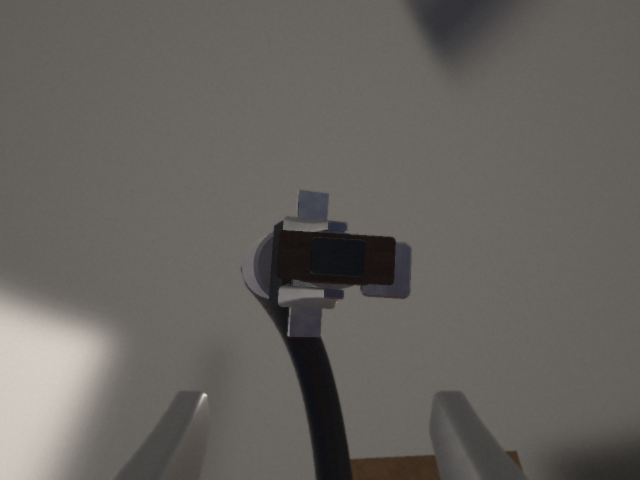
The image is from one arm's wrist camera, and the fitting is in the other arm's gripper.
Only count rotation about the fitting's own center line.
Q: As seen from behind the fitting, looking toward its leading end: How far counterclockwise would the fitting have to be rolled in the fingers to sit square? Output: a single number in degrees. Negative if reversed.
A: 0
